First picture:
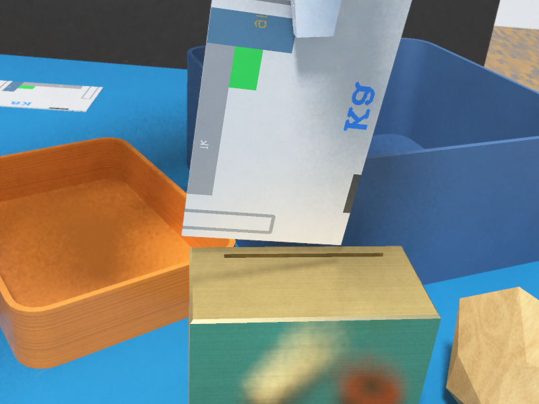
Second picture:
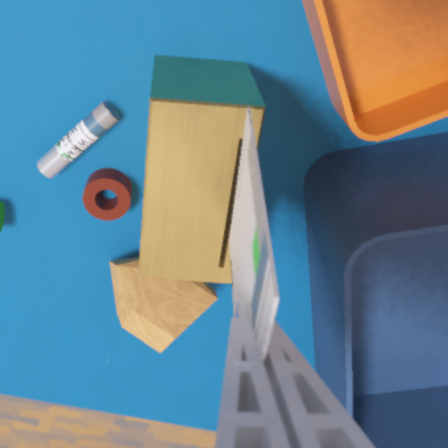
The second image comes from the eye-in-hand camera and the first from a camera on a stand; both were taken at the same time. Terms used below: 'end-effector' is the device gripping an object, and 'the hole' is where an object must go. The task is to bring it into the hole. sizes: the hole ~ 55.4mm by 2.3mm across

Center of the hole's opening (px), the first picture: (305, 255)
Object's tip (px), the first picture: (263, 240)
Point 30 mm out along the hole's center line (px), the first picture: (315, 176)
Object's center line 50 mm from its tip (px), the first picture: (292, 100)
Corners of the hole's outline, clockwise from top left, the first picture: (224, 254), (383, 252), (384, 256), (224, 257)
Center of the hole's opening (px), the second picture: (231, 207)
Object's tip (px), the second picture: (238, 179)
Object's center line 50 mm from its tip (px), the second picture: (247, 275)
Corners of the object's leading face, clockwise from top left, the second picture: (246, 111), (249, 111), (232, 236), (229, 236)
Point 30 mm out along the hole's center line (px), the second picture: (239, 252)
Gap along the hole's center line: 6.2 mm
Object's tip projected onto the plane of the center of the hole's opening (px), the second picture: (237, 171)
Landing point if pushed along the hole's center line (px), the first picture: (262, 255)
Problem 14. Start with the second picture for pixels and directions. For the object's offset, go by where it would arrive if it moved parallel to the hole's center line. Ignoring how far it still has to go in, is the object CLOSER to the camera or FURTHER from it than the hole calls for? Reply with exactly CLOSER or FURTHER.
CLOSER
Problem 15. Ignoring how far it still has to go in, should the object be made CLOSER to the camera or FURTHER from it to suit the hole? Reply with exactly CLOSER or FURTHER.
FURTHER
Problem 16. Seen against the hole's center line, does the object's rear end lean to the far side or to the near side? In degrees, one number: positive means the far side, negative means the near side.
5
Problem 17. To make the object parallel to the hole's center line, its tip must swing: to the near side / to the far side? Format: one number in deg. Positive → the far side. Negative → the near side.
5
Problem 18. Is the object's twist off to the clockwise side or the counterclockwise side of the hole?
counterclockwise
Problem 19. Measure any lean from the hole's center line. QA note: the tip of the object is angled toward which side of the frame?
Right
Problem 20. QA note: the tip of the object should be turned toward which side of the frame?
Left
